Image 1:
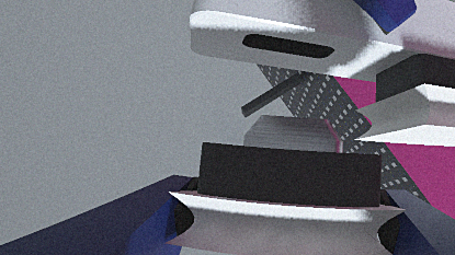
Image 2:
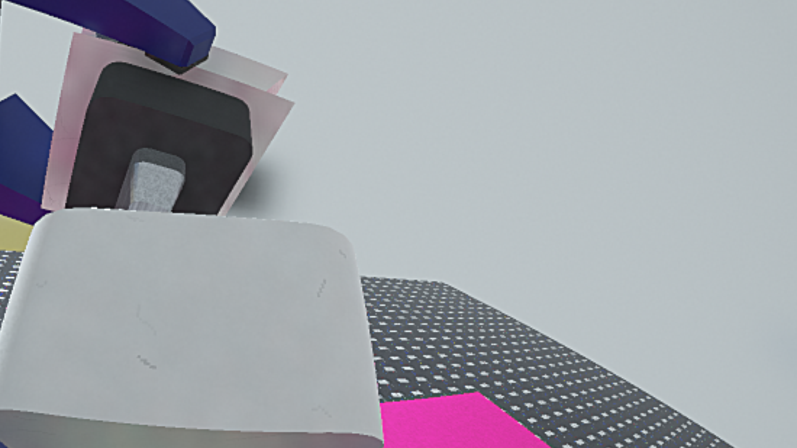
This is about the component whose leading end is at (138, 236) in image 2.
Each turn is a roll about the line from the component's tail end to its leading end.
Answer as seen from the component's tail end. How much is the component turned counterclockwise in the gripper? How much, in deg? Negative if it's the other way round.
2
